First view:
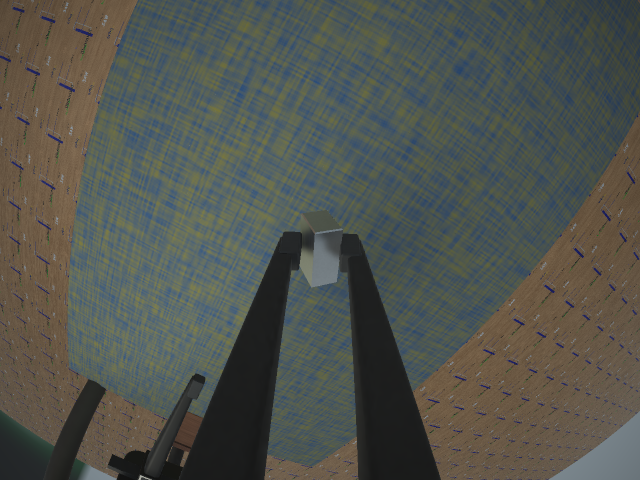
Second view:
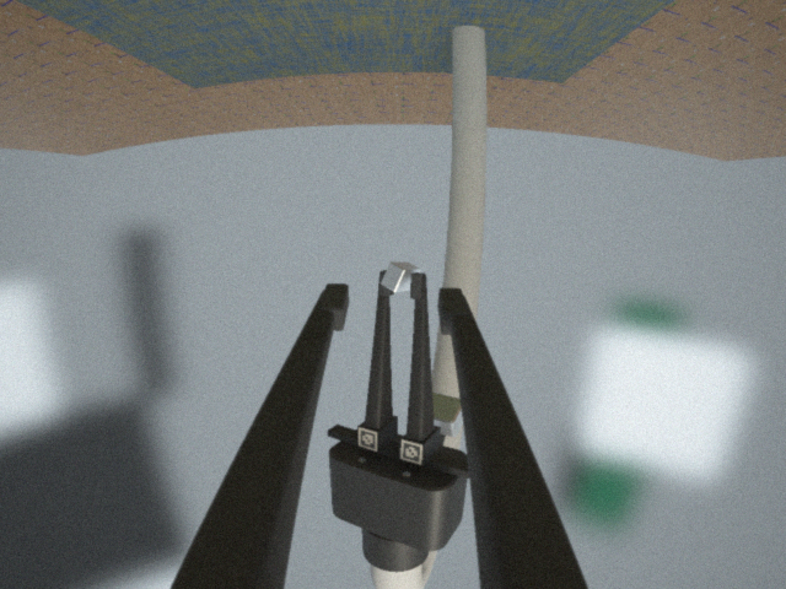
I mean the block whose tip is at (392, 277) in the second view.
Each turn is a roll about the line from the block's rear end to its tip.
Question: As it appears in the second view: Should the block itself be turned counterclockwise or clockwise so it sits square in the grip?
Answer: counterclockwise

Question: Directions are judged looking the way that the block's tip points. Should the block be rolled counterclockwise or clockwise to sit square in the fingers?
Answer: clockwise

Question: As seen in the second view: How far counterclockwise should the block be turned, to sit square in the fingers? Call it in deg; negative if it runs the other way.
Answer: 23

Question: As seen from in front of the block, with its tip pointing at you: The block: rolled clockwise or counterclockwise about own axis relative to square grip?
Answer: clockwise

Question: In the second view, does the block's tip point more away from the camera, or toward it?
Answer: toward
